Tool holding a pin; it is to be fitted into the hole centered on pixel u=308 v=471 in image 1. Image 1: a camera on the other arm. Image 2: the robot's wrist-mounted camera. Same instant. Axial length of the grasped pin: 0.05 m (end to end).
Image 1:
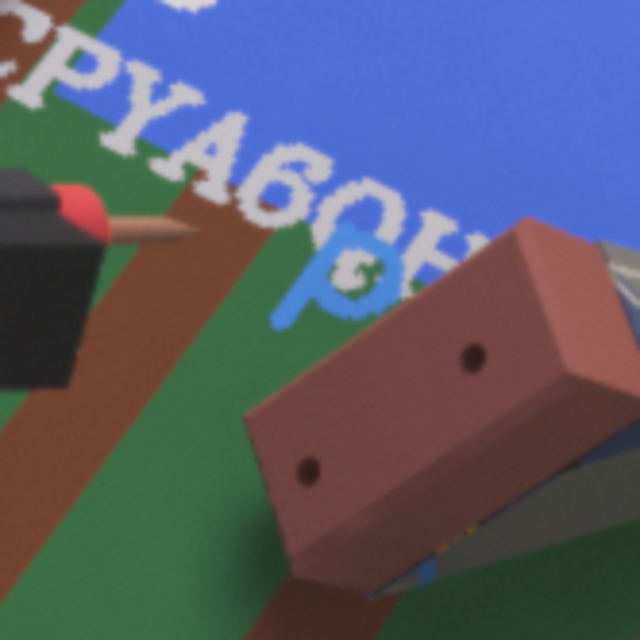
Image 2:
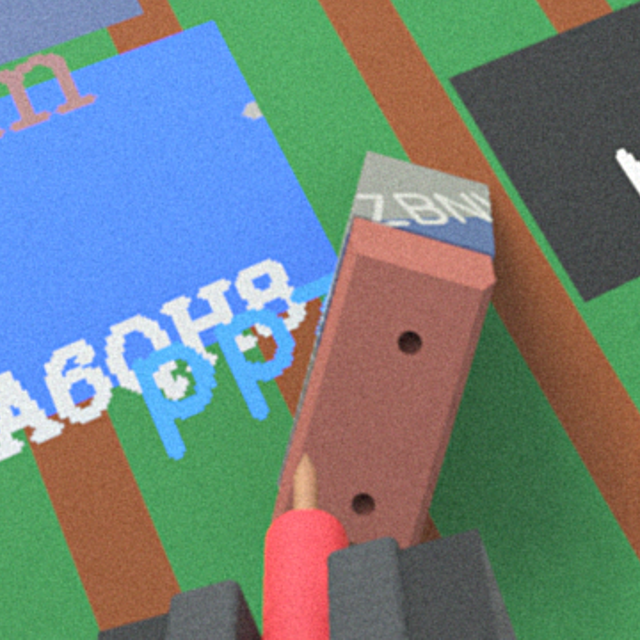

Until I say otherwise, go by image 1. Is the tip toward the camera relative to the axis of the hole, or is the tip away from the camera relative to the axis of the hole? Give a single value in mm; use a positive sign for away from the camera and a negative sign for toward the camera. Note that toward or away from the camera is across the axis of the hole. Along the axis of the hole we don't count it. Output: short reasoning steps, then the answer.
Image 1: tip at (198, 232), hole at (308, 471)
Image 2: tip at (305, 454), hole at (363, 504)
Let g be the gap along the axis, d the offset away from image 1's camera, and s the offset downward in image 1
s ≈ -19.9 mm
In image 1 it looks 16.6 mm out along the axis: 0.67 g + 0.74 d + 0.03 s = 16.6
In image 2 it looks -7.0 mm across the axis (right is positive): -0.82 d + 0.57 s = -7.0
Solving: g = 31.5 mm, d = -5.3 mm
Answer: -5.3
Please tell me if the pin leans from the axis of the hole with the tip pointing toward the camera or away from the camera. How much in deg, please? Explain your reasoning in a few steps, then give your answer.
If it were straight, the pin would be seen about 45° from end-on
It's seen about 49° from end-on
Its back end leans 49 - 45 = 4° away from the camera, so its tip points toward the camera
Answer: 4° toward
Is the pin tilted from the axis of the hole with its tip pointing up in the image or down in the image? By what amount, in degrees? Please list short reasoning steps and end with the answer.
Tip at (198, 232)
10 mm back along its center line: (117, 231)
If it were straight, that would be at (126, 206)
The difference has a component of 26.8 px down in the image
At about 10.54 px/mm, that's 26.8 / 10.54 = 2.5 mm
Its back end leans asin(2.5 / 10) = 14° that way, so its tip points up in the image
Answer: 14° up
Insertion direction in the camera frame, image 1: [0.55, 0.19, 0.81]
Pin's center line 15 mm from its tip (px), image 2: (306, 545)
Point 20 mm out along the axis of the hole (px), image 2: (356, 575)
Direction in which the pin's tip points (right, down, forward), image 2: [0.01, -0.31, 0.95]
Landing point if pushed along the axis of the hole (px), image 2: (324, 362)
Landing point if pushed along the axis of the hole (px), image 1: (401, 306)
